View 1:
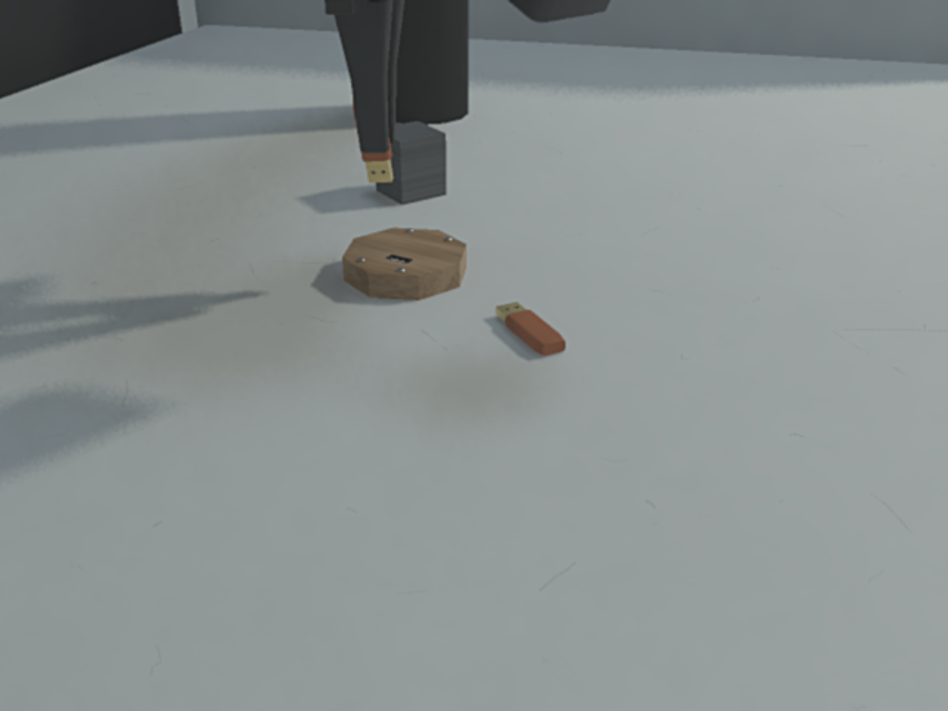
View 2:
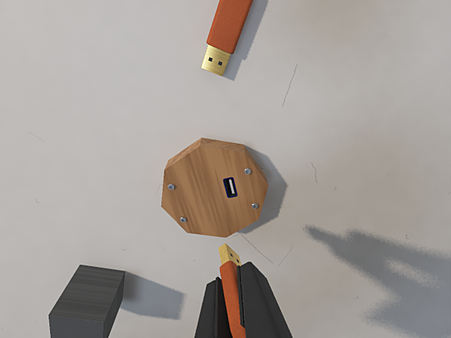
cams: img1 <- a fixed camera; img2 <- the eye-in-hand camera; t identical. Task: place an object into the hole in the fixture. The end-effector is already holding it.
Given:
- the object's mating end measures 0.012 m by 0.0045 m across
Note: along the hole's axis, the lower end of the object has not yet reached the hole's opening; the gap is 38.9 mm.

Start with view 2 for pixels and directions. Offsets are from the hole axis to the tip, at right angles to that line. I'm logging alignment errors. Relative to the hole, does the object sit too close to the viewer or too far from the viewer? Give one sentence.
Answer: It sits too far from the viewer.
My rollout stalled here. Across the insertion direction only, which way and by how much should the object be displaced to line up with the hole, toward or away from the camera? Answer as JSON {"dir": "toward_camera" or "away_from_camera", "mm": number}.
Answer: {"dir": "toward_camera", "mm": 13.3}
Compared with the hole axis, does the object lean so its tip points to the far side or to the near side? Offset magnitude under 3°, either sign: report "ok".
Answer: ok
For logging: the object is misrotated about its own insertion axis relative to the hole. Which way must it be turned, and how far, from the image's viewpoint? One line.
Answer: clockwise 24 degrees
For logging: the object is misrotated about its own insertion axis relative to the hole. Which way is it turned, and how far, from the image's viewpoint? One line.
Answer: counterclockwise 24 degrees
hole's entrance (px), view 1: (399, 258)
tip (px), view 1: (381, 180)
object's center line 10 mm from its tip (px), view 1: (377, 162)
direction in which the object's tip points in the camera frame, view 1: [0.10, 0.81, 0.58]
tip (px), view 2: (228, 251)
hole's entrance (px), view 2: (230, 187)
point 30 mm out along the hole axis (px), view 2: (232, 218)
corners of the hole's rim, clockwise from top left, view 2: (224, 179), (232, 178), (236, 195), (228, 197)
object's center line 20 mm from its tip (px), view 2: (236, 285)
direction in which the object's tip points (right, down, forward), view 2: [-0.17, -0.44, 0.88]
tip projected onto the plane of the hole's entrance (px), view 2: (227, 206)
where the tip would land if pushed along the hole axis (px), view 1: (384, 251)
